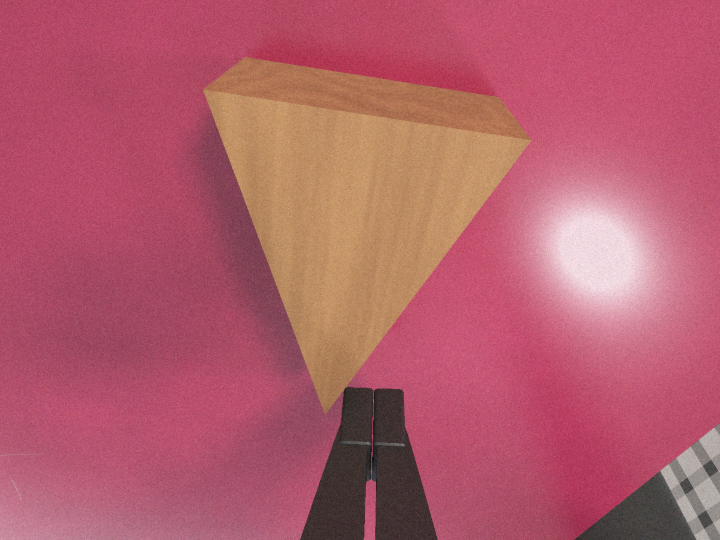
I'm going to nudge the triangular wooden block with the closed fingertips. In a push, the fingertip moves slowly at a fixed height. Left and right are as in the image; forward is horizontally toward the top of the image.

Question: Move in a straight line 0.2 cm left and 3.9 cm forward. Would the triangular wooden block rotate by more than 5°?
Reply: Yes.

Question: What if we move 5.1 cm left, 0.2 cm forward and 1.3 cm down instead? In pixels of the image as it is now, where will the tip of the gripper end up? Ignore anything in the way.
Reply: [229, 367]

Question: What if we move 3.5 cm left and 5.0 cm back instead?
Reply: [281, 487]

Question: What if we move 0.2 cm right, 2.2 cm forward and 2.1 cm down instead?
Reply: [381, 314]
